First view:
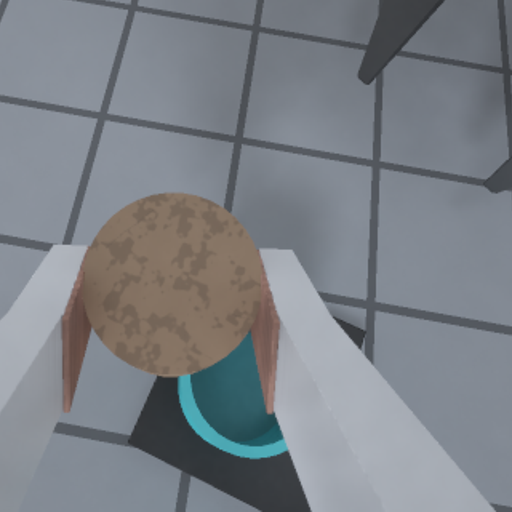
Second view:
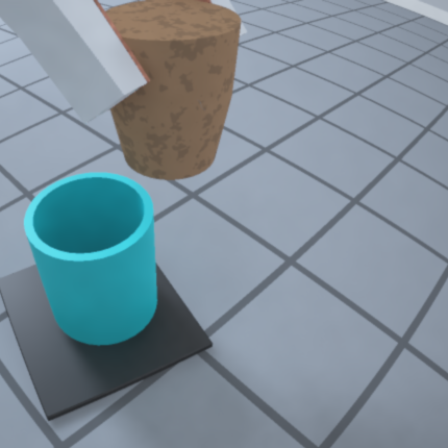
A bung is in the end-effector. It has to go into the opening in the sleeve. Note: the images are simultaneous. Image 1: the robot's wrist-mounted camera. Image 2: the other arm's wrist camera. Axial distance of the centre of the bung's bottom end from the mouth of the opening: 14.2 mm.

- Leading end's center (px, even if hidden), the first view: x=172, y=312
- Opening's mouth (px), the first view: x=253, y=375
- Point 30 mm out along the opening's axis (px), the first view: x=270, y=365
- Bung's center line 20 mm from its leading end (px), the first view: x=172, y=297
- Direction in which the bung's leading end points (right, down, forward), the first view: [-0.06, 0.45, 0.89]
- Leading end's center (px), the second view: x=169, y=152
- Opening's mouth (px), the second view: x=87, y=211
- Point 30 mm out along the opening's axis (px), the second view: x=73, y=123
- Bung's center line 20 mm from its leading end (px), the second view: x=169, y=88
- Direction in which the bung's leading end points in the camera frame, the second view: [0.04, 0.68, 0.73]
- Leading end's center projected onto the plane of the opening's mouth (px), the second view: x=170, y=191
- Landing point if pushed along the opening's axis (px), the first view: x=171, y=321
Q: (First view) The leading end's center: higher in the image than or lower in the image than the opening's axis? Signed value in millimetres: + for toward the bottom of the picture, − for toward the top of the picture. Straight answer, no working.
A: -13
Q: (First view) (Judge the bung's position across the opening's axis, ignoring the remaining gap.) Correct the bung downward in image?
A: Yes
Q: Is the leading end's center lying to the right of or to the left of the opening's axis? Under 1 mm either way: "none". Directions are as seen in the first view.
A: Left
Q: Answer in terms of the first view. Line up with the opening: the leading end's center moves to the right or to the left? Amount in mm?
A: 22 mm right
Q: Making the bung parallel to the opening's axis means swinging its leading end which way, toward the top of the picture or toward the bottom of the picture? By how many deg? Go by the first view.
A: 0 deg
